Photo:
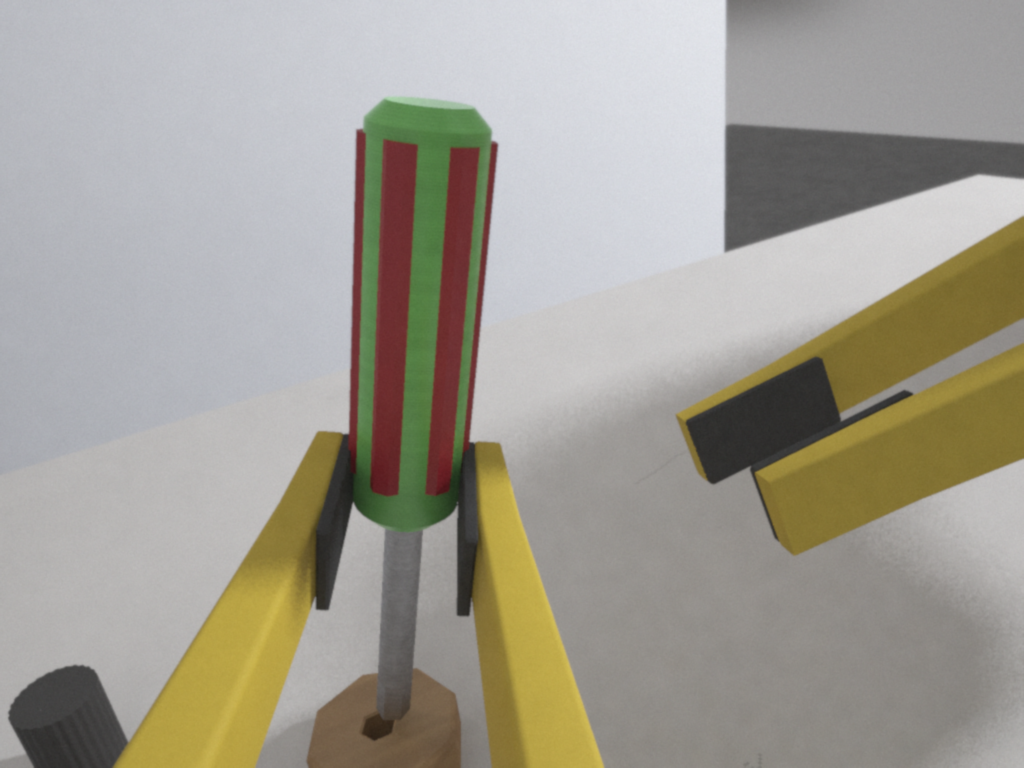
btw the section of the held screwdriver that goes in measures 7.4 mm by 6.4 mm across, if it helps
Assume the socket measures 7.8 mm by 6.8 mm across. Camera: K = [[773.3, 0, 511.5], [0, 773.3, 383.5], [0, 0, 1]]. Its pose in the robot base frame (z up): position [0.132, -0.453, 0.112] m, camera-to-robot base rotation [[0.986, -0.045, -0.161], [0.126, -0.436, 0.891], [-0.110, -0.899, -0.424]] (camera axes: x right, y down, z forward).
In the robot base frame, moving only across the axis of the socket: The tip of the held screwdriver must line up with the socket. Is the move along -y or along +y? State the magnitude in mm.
-y, 1.6 mm
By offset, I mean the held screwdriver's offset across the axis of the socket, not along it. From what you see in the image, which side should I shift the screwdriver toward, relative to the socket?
The left
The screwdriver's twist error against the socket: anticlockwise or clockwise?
The twist error is clockwise.
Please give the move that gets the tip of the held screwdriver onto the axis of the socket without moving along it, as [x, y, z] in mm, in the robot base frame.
[-3.5, -1.6, 0.0]
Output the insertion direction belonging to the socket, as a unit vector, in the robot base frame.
[0.00, 0.00, -1.00]
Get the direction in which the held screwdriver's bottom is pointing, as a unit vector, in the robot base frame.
[-0.21, -0.04, -0.98]
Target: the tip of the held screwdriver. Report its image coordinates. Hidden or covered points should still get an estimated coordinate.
(393, 709)
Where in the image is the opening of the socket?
(378, 724)
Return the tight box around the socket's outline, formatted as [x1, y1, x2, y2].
[361, 711, 394, 738]
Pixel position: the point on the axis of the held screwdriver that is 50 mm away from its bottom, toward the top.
(404, 521)
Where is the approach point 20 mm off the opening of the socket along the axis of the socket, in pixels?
(360, 656)
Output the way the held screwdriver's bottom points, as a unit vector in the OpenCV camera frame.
[-0.11, 0.91, 0.41]
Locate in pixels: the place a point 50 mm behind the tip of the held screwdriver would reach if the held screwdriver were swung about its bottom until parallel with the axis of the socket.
(347, 523)
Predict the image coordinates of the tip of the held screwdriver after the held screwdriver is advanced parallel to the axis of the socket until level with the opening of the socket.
(395, 718)
